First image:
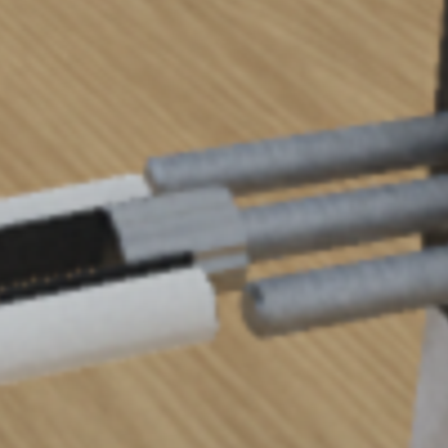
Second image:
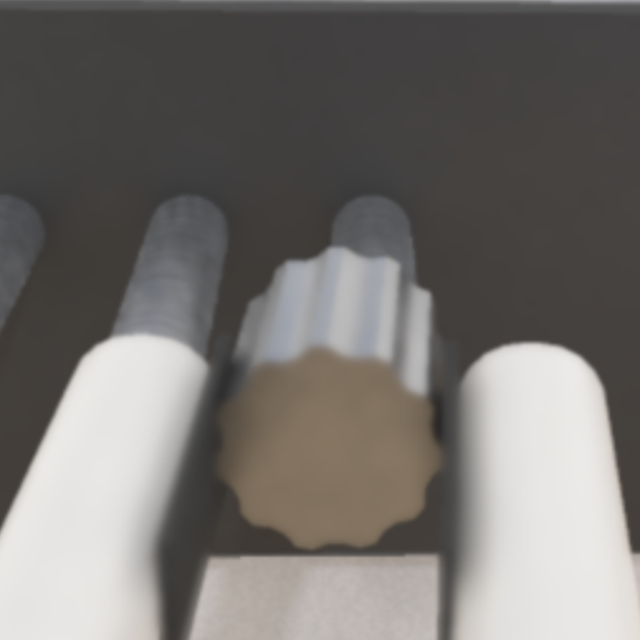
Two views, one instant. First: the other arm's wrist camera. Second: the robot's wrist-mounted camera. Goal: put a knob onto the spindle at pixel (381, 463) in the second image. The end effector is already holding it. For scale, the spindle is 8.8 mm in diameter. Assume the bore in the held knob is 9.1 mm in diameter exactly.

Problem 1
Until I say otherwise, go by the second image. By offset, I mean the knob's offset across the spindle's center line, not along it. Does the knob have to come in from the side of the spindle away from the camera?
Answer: No
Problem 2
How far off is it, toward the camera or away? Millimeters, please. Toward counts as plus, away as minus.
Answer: +11 mm
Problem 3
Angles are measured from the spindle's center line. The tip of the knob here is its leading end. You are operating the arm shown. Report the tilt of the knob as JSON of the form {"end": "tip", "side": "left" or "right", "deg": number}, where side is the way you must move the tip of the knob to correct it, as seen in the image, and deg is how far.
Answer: {"end": "tip", "side": "left", "deg": 3.6}
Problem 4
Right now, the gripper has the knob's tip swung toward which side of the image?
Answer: Right
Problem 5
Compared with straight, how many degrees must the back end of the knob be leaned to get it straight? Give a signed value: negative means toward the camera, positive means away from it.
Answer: -3.2°
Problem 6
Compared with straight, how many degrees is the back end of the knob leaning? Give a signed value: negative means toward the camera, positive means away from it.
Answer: +3.2°
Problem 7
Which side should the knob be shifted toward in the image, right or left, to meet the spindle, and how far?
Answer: Right, 3 mm
